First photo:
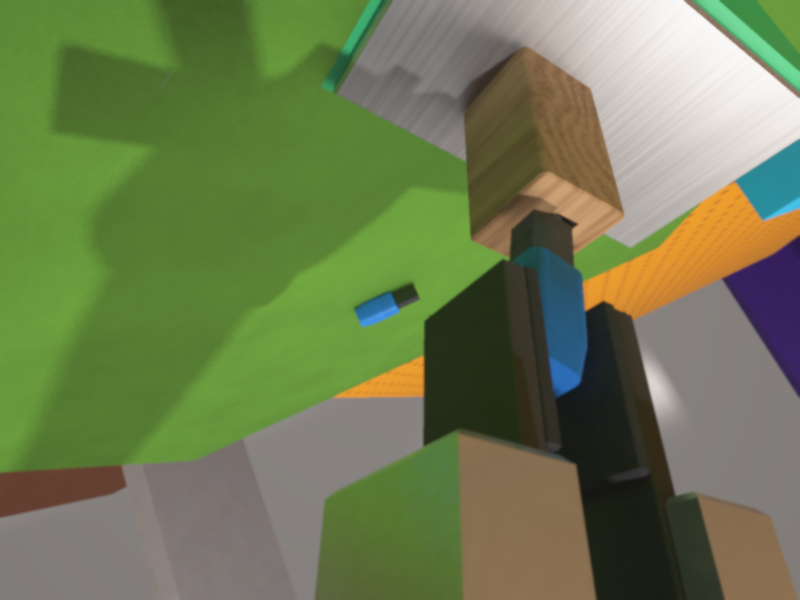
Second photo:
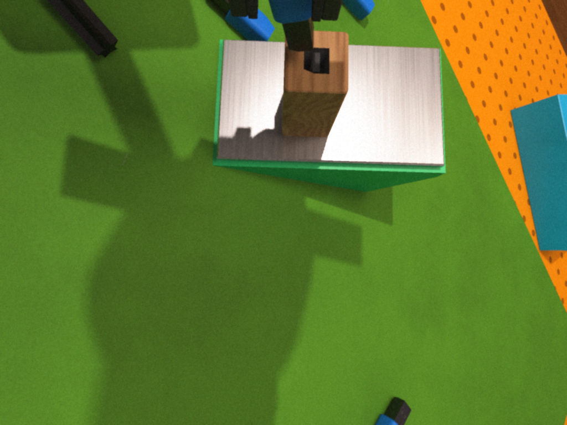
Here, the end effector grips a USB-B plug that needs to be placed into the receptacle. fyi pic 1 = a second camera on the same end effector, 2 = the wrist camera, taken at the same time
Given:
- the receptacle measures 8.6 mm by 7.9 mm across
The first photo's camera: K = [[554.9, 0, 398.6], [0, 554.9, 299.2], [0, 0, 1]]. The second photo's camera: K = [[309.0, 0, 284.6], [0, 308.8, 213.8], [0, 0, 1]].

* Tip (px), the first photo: (538, 229)
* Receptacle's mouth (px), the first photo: (545, 229)
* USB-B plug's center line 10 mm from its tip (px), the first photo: (538, 268)
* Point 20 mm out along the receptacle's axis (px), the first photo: (560, 322)
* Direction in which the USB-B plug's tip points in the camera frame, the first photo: [0.18, -0.70, 0.69]
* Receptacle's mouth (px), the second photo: (316, 60)
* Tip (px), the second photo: (301, 40)
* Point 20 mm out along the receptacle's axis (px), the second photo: (326, 9)
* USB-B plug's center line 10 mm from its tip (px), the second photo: (295, 12)
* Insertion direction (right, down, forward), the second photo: [-0.02, 0.13, 0.99]
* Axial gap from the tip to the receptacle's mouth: 5 mm
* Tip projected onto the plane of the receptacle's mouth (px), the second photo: (300, 51)
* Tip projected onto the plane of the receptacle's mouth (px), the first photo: (535, 208)
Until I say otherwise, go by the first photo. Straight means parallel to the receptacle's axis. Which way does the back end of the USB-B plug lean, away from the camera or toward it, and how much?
Toward the camera, 13 degrees.
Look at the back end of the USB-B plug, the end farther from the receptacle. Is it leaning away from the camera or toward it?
Toward it
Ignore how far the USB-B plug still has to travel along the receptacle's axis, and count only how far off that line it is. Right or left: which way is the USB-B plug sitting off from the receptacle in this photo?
left
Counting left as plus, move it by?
-1 mm
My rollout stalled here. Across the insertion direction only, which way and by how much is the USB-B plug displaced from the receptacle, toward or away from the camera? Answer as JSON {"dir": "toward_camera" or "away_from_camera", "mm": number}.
{"dir": "toward_camera", "mm": 6}
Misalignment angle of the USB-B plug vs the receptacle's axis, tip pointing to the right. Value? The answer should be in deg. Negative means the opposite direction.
5
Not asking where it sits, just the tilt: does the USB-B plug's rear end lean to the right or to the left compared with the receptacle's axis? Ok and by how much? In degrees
5 degrees left
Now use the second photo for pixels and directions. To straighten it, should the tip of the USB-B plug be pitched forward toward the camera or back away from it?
The tip should be pitched back away from the camera.
